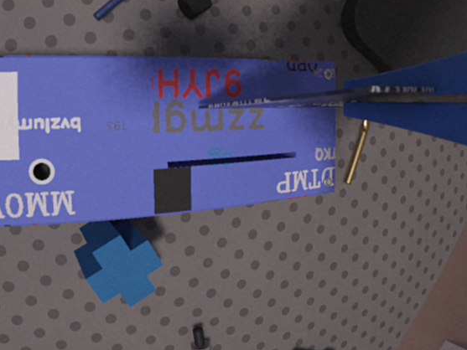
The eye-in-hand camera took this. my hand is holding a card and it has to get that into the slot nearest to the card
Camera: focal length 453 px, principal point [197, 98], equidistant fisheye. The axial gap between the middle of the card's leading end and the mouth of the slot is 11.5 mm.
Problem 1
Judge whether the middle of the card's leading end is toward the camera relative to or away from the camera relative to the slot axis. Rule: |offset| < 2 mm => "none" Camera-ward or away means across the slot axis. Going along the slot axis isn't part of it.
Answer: away
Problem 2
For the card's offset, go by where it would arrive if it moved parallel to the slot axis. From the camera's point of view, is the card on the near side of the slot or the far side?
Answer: The far side.
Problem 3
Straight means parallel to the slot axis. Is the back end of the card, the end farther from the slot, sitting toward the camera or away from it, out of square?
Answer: Toward the camera
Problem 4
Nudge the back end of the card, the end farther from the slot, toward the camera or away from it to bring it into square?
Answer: Away from it
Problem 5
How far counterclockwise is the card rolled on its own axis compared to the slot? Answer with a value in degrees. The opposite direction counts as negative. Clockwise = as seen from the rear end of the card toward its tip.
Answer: -1
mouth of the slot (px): [236, 159]
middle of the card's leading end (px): [268, 106]
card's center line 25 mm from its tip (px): [305, 103]
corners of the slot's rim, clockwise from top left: [167, 161], [295, 151], [295, 157], [167, 168]
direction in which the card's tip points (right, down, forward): [-0.34, 0.05, 0.94]
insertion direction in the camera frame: [-0.39, 0.00, 0.92]
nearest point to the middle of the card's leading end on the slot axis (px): [251, 163]
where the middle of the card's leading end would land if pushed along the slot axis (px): [252, 106]
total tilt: 4 degrees
